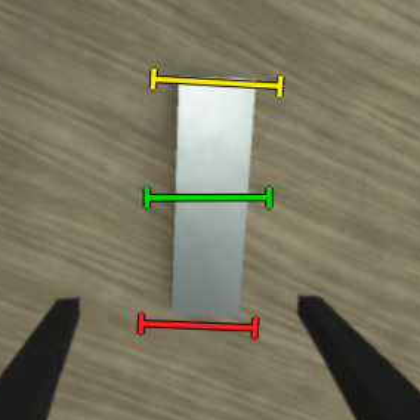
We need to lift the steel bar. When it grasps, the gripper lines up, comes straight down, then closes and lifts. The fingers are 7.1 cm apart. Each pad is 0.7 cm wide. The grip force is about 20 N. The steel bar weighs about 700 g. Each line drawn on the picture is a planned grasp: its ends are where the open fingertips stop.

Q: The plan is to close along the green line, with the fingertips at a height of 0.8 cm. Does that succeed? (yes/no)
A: yes
